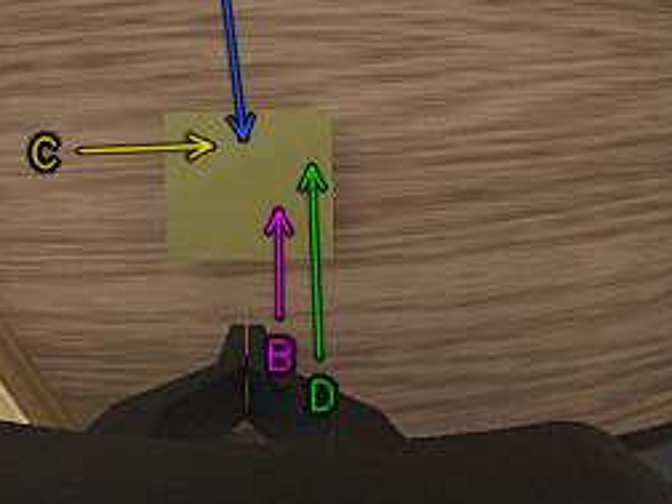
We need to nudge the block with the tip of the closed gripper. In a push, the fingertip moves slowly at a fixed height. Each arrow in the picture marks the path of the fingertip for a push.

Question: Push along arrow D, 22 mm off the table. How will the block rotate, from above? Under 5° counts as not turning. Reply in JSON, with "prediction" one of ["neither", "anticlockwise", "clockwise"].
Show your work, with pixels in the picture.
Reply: The push goes from (319, 357) to (311, 167).
In the picture, it goes mostly up.
The center of mass is at (249, 182).
The push's line passes right of the center of mass.
Pushing up, right of the center of mass, turns it counterclockwise.
Answer: {"prediction": "anticlockwise"}
